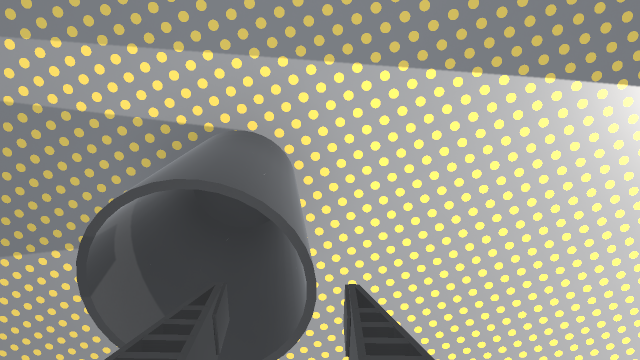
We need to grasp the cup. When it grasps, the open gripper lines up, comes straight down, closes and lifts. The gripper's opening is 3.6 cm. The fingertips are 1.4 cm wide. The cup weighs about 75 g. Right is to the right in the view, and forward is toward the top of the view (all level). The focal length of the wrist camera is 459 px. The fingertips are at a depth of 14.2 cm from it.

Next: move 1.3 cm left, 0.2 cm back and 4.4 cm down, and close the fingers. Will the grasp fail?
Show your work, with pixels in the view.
Open fingertips: [216, 235] and [306, 237]
Their height above the table: 7.0 cm
Way in: a finger hits the cup at [306, 257].
Answer: Yes.

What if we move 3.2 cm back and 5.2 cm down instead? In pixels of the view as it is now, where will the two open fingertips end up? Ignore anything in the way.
[256, 285] and [337, 286]
